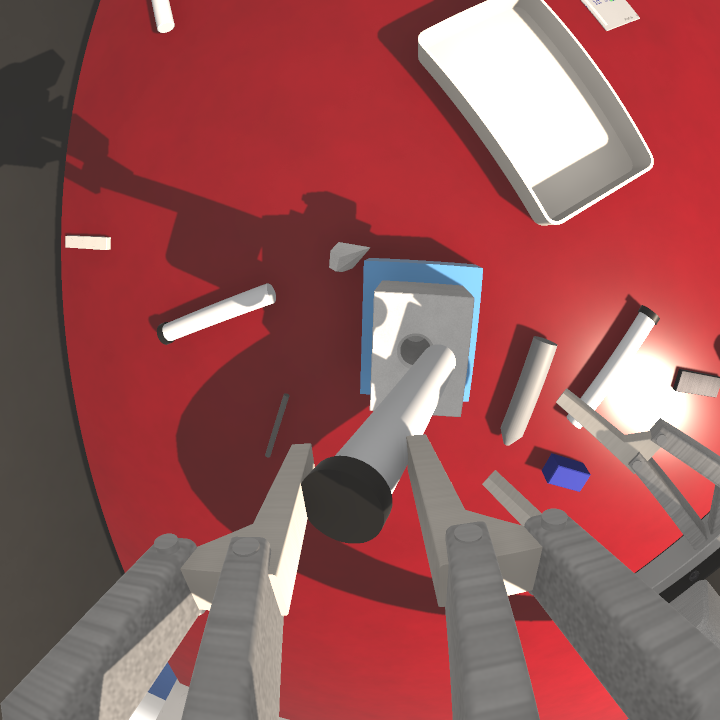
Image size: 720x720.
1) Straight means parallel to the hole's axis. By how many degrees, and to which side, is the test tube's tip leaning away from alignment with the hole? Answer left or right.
13 degrees, right
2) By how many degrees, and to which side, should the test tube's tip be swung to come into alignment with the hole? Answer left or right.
13 degrees, left
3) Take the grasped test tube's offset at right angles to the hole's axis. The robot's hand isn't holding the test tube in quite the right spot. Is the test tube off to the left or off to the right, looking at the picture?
It's off to the right.
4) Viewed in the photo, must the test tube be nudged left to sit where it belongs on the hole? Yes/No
Yes
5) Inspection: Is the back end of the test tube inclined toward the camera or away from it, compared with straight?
The back end is inclined 3° toward the camera.
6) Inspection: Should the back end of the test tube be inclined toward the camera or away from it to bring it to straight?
The back end should be inclined 3° away from the camera.
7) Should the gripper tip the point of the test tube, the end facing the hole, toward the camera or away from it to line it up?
Toward the camera
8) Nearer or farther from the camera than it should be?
nearer
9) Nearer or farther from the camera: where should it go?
farther
